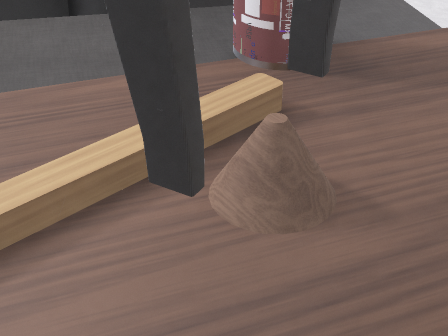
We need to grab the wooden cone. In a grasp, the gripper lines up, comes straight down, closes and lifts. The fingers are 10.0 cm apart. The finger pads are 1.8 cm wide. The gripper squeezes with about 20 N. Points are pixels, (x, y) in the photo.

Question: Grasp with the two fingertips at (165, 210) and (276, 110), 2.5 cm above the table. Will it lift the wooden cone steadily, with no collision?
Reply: No
